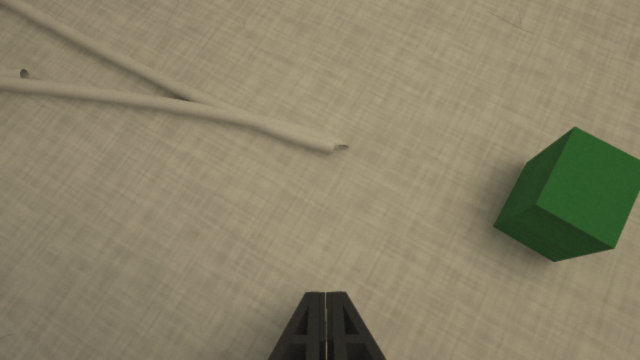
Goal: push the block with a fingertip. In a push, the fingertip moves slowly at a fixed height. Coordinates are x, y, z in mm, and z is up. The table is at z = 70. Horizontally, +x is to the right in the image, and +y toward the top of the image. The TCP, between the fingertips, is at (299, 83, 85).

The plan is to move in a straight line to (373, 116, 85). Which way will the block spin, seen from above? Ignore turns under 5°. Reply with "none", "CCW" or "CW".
CW
